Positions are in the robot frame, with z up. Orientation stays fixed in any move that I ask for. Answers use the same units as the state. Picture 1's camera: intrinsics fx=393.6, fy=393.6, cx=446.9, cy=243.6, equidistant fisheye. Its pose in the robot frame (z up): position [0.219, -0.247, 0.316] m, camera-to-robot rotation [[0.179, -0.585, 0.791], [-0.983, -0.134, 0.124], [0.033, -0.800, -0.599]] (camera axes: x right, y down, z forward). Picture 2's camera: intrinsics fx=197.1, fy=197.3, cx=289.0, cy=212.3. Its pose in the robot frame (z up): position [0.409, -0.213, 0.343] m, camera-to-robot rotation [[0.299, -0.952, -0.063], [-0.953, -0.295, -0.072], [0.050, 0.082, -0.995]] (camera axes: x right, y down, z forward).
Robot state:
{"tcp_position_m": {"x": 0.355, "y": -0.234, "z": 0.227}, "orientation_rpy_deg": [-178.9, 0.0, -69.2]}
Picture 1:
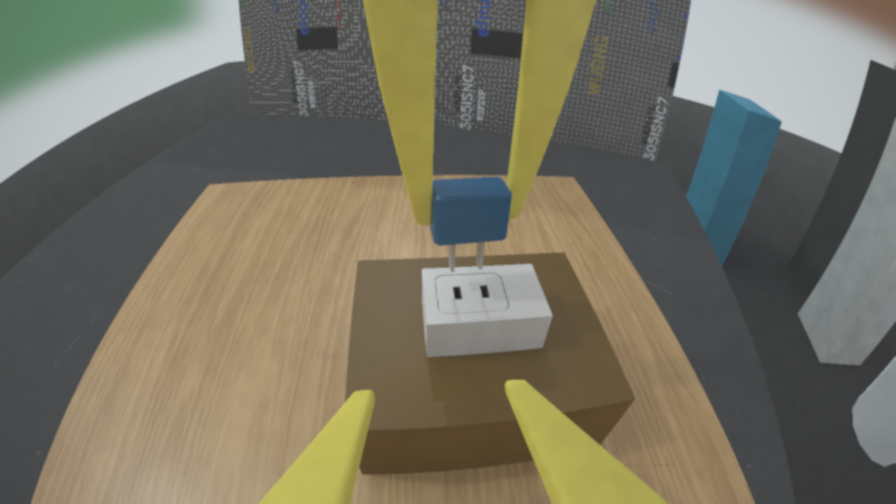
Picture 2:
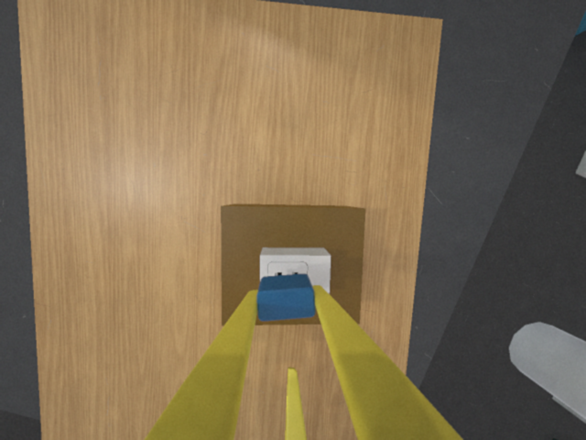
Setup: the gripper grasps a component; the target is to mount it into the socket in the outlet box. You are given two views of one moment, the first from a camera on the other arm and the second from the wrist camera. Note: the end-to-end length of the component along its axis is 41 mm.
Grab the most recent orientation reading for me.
[-178.9, 0.0, -69.2]

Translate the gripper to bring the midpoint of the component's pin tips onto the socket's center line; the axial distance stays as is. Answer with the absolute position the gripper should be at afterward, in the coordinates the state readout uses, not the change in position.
{"x": 0.350, "y": -0.238, "z": 0.227}
